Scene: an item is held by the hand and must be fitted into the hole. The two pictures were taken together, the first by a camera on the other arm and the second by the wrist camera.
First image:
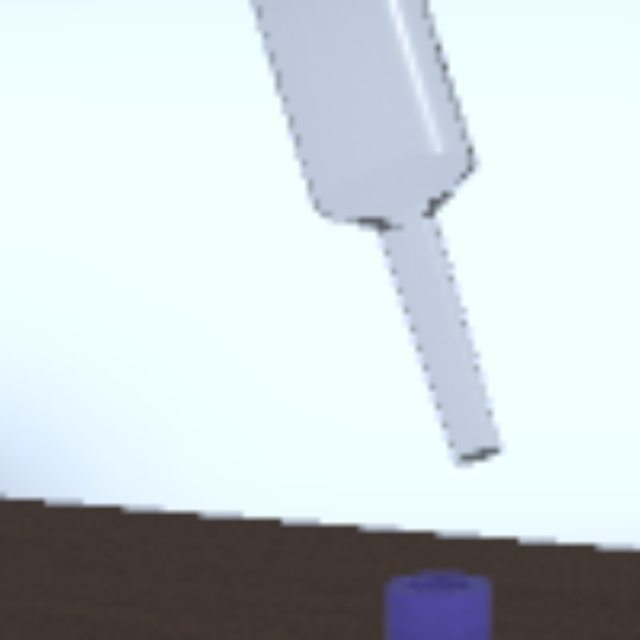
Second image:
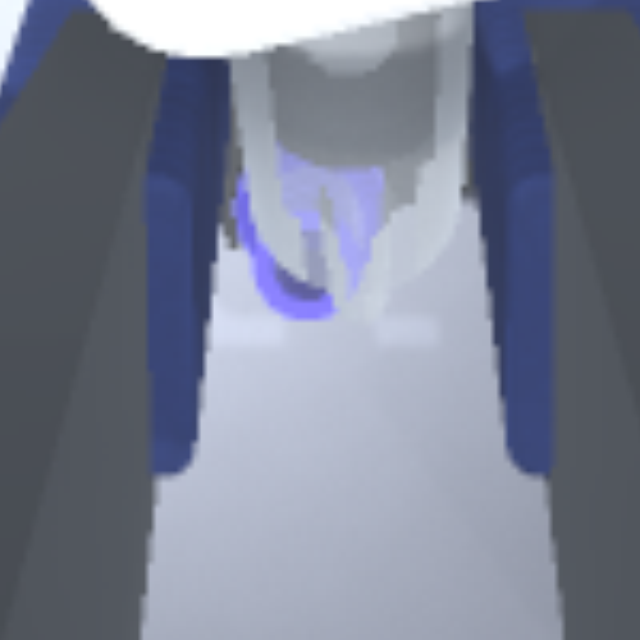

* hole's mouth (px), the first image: (438, 584)
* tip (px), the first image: (478, 455)
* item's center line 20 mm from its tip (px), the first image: (412, 239)
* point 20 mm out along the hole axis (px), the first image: (433, 353)
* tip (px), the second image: (359, 296)
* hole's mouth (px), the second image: (307, 265)
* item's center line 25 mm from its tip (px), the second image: (355, 188)
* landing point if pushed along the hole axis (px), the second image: (358, 269)
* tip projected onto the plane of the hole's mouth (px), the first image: (480, 578)

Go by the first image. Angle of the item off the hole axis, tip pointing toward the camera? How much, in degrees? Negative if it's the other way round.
+23

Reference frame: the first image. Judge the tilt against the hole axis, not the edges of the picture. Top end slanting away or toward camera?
away

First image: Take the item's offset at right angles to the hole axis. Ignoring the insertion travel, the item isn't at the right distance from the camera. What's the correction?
Bring it closer to the camera.

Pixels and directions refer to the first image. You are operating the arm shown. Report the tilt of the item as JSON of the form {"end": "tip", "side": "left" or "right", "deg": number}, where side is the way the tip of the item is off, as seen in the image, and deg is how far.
{"end": "tip", "side": "right", "deg": 15}

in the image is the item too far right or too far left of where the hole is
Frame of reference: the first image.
too far right
